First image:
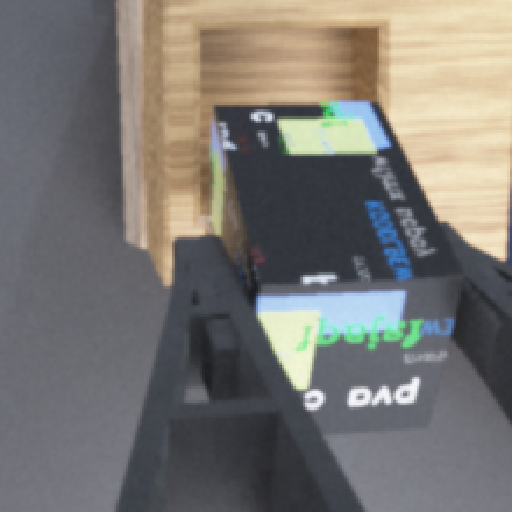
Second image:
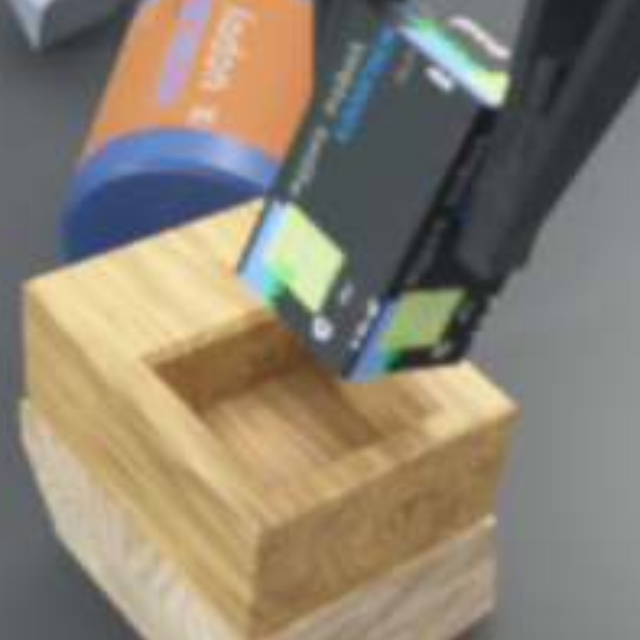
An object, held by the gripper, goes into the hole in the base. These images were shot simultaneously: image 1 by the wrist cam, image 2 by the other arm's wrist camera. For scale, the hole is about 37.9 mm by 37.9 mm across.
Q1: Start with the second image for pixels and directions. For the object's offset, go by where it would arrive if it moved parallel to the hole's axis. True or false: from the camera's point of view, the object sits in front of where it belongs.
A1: False

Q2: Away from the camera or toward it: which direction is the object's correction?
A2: Toward the camera.

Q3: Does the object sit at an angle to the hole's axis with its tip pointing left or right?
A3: Left

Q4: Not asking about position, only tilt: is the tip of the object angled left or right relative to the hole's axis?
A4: Left

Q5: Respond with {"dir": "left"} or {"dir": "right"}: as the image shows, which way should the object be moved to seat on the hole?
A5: {"dir": "left"}

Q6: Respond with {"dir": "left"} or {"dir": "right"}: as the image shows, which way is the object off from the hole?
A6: {"dir": "right"}

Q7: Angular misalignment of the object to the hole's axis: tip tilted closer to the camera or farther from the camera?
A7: Closer

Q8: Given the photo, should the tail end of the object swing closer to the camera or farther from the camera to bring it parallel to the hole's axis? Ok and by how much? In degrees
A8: Closer, 11°

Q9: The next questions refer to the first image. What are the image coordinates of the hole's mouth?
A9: (293, 122)

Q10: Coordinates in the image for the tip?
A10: (289, 175)

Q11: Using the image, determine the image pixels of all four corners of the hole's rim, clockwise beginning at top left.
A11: (201, 31), (382, 26), (378, 208), (201, 217)

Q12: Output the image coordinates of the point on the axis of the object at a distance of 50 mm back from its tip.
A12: (345, 348)

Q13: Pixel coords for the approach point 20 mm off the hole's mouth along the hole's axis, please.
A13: (320, 140)

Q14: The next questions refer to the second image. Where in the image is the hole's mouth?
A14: (292, 383)

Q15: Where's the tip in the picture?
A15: (348, 319)

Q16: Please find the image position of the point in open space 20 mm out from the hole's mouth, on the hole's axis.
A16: (301, 300)

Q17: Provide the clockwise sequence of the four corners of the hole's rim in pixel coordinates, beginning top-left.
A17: (148, 360), (311, 294), (434, 407), (270, 485)

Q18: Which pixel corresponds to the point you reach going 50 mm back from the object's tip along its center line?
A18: (470, 74)

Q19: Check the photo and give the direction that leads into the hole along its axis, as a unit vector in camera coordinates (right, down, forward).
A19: [-0.15, 0.69, 0.71]

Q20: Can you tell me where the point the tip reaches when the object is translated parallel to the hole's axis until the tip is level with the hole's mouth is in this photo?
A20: (339, 384)

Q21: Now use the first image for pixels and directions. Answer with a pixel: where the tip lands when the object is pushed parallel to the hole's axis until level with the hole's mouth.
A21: (270, 158)

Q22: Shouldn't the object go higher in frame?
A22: Yes

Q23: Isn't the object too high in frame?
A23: No

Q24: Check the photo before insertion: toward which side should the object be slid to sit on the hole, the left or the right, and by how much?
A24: The right, 4.5 mm

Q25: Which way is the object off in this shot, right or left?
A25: It's off to the left.
